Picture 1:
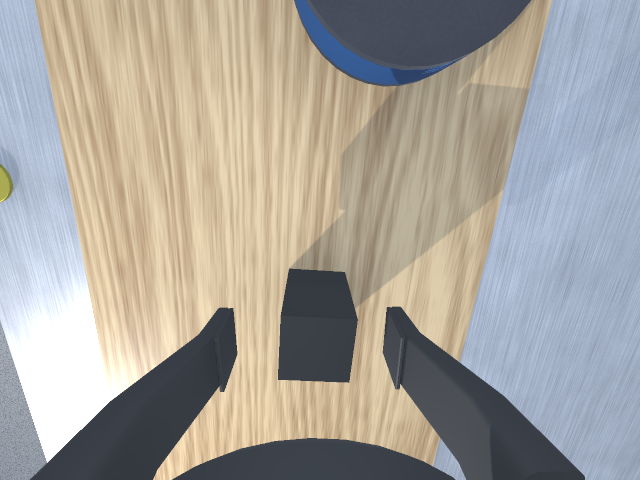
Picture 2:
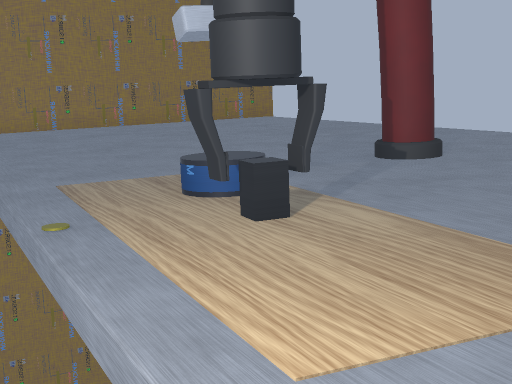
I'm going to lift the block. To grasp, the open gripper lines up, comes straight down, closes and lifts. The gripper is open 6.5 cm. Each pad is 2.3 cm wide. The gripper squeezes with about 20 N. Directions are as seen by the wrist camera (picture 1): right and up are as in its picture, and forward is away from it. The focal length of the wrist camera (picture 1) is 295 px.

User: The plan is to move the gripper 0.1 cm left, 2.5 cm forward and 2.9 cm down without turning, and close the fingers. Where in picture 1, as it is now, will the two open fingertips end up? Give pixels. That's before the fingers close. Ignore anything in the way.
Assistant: (247, 372) and (372, 370)

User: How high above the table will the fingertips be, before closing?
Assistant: 1.9 cm

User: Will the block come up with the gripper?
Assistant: No.

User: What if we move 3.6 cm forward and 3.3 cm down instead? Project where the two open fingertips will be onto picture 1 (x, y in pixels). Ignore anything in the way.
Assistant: (254, 370) and (370, 368)
